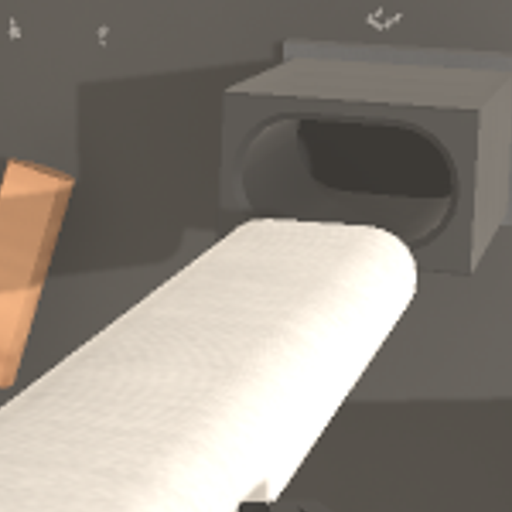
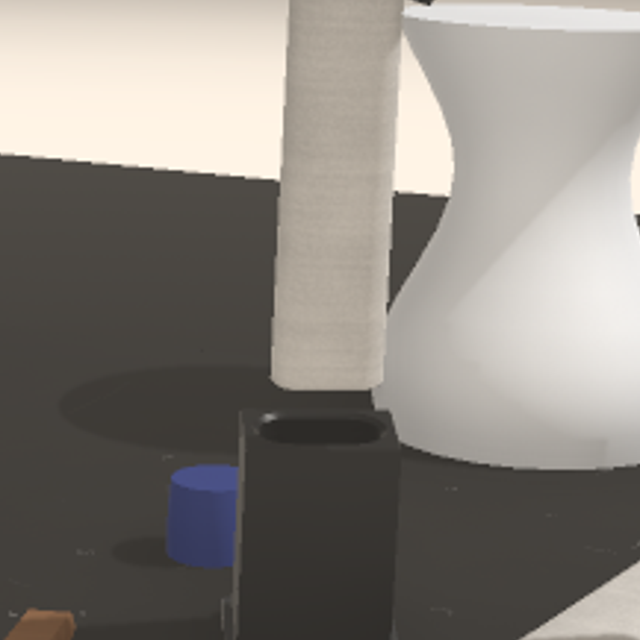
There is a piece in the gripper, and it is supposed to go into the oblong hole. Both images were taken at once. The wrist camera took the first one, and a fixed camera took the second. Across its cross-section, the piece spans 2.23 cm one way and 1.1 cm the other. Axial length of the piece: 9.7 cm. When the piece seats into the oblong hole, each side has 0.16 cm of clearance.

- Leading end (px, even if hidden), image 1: (318, 269)
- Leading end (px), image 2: (326, 381)
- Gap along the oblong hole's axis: 13 mm
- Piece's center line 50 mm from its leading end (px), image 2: (339, 136)
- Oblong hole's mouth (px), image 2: (320, 427)
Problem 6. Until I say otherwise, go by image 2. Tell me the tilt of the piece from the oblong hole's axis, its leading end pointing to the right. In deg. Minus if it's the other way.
0
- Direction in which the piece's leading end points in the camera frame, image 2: [-0.05, 0.99, 0.12]
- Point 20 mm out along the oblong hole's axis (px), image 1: (307, 212)
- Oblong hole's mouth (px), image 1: (343, 182)
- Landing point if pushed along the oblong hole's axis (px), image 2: (323, 443)
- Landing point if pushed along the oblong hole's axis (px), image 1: (340, 246)
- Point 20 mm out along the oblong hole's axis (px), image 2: (324, 332)
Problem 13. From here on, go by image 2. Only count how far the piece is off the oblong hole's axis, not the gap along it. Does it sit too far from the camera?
No.
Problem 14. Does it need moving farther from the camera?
Yes.
